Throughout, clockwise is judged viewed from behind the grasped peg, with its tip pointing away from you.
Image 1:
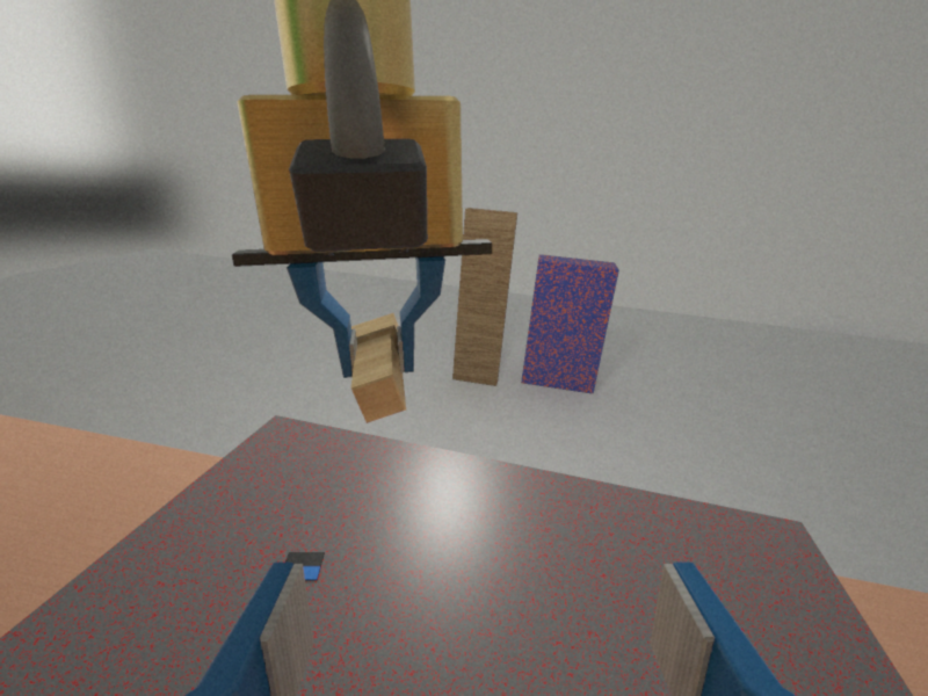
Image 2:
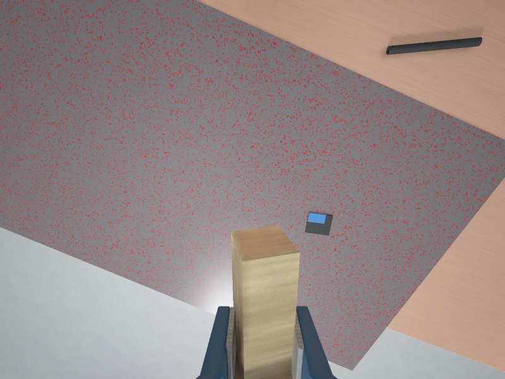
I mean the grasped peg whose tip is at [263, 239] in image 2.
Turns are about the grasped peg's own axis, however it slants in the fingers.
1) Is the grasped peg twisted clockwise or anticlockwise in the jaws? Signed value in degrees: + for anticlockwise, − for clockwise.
-15
